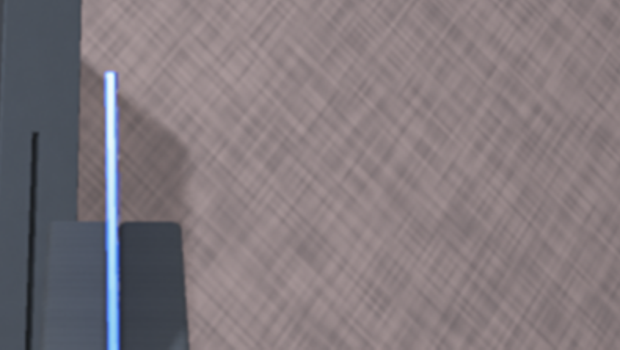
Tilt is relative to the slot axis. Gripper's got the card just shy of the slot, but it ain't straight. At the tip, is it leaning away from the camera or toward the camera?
Away
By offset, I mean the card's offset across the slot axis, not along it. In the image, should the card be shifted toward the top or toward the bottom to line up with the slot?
Toward the bottom
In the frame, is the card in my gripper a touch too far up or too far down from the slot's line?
up
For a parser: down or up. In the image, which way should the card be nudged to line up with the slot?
down
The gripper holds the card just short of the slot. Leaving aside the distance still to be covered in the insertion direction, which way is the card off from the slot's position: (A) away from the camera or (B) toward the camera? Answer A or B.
A
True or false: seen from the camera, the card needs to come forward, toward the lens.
True
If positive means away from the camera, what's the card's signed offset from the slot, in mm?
+1.1 mm
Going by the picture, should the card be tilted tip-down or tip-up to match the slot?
tip-down
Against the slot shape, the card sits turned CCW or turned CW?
CCW
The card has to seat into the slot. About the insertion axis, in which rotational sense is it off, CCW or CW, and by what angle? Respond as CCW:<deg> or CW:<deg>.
CCW:4
